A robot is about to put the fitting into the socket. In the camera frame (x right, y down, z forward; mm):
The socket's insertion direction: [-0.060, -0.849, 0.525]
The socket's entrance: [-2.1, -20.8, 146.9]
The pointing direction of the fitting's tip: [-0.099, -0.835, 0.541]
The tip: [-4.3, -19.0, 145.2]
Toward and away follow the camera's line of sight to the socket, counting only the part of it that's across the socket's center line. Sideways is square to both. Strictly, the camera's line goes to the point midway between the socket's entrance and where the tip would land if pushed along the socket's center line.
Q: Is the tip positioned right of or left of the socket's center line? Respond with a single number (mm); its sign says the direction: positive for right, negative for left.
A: -2.4
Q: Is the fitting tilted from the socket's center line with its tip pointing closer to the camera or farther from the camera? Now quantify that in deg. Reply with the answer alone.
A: Farther, 1°
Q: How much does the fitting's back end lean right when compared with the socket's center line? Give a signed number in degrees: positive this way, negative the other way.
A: +2
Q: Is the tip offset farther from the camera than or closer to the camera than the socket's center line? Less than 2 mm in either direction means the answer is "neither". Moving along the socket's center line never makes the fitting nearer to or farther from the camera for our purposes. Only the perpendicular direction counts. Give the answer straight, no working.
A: neither
